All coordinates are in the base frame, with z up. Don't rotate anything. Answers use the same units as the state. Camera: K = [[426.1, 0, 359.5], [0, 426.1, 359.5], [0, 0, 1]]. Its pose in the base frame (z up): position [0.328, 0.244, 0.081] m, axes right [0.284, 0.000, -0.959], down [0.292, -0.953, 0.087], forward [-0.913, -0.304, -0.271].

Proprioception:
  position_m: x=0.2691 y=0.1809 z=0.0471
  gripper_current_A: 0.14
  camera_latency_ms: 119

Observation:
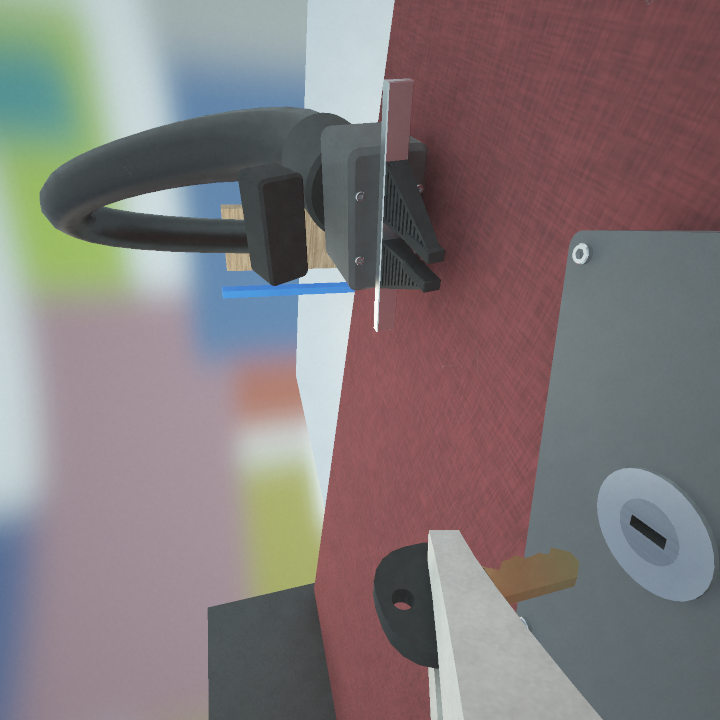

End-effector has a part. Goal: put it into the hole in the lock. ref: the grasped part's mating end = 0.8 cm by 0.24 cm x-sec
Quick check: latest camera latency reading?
119 ms
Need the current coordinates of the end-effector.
x=0.2691 y=0.1809 z=0.0471
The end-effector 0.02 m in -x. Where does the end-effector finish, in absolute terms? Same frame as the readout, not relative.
x=0.2491 y=0.1809 z=0.0471
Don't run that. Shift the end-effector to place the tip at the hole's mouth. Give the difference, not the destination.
x=-0.0032 y=-0.0009 z=-0.0227
